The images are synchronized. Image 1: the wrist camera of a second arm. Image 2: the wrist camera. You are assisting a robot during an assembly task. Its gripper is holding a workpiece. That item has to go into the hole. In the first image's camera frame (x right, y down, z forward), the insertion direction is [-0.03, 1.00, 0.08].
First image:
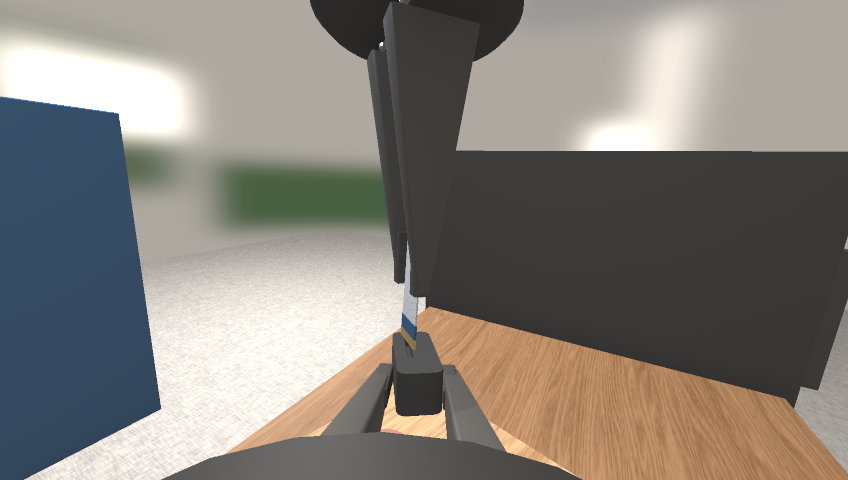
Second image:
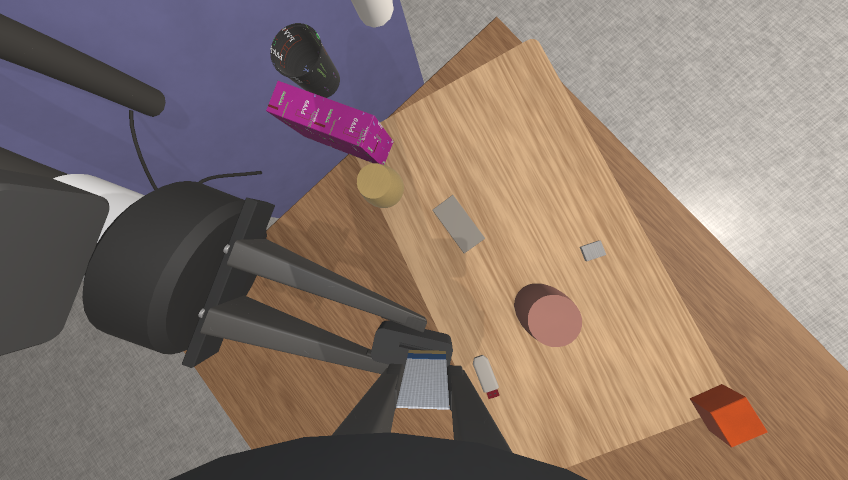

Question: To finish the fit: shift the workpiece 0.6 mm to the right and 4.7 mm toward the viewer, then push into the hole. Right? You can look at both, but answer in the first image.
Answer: Not yet. Swing the workpiece's rear end 2.5° to the left, pivoting on its tip. Twist it 11.7° clockwise, as seen from its rear end. Then make that move, and guide it straight in.

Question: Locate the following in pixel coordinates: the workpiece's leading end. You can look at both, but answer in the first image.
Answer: (407, 341)

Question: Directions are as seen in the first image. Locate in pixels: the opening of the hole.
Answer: (408, 346)

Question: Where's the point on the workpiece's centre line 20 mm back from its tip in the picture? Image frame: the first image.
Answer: (410, 296)

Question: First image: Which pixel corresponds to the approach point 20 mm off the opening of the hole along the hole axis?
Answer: (410, 301)

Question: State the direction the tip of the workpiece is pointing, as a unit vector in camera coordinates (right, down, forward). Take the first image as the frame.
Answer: [-0.07, 0.99, 0.07]

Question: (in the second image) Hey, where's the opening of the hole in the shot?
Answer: (418, 349)

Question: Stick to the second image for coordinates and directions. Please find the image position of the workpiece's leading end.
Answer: (427, 351)

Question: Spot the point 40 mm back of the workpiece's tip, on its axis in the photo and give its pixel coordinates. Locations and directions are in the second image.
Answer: (423, 393)

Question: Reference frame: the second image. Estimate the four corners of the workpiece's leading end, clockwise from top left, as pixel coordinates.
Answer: (408, 349), (445, 350), (445, 353), (408, 352)

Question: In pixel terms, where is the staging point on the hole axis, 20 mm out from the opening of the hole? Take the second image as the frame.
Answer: (415, 364)

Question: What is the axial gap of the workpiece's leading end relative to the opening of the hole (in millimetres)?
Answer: 0.6 mm

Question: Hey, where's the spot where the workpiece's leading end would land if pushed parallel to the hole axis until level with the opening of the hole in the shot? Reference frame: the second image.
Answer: (427, 351)

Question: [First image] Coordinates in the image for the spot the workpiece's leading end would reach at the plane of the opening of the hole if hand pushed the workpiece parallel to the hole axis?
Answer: (407, 342)

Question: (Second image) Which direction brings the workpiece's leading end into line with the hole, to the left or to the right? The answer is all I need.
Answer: Left

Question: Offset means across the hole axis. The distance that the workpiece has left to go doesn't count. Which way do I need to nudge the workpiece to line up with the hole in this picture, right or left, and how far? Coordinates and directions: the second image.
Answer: Left, 4.8 mm
